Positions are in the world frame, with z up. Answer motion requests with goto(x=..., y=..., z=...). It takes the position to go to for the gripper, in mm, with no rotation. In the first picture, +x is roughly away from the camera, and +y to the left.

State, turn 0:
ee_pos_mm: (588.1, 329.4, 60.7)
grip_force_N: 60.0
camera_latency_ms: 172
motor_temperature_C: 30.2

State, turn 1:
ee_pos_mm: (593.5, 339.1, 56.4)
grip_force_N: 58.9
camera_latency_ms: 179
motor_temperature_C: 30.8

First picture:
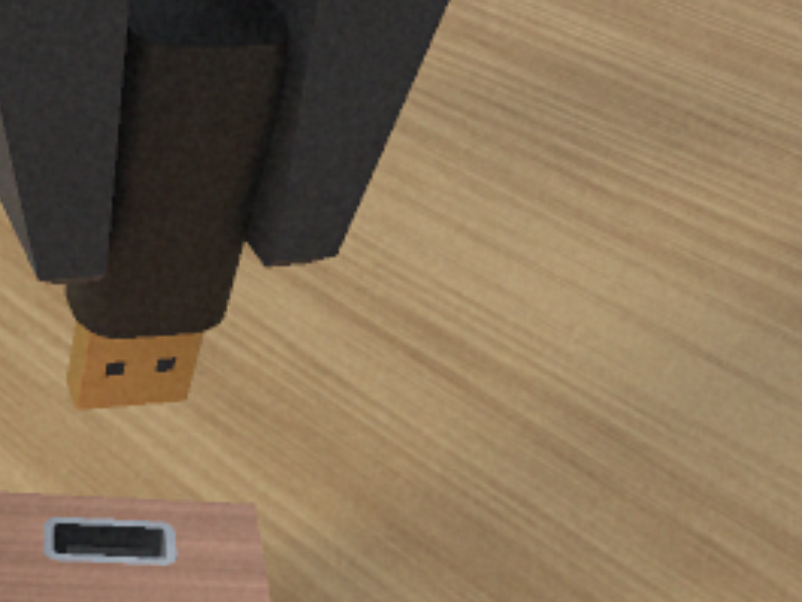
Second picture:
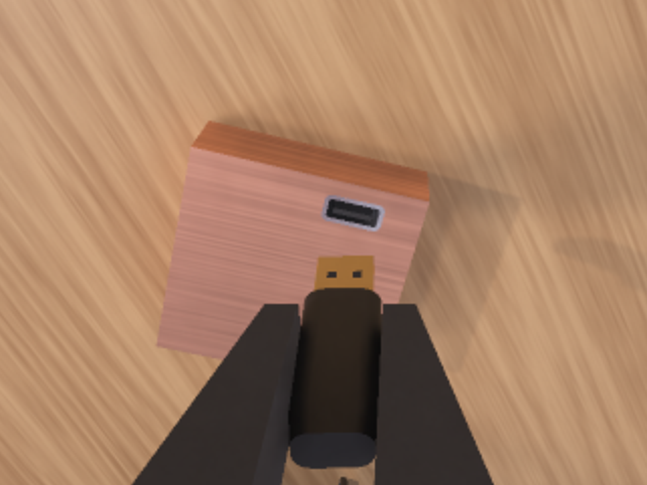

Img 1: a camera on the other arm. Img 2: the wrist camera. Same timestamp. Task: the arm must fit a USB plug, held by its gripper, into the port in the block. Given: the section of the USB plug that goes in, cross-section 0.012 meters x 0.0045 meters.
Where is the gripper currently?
(593.5, 339.1, 56.4)
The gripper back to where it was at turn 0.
goto(x=588.1, y=329.4, z=60.7)
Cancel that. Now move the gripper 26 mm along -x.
goto(x=567.5, y=339.1, z=56.4)
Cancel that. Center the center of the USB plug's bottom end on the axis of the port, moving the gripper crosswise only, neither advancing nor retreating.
goto(x=593.7, y=339.1, z=56.4)
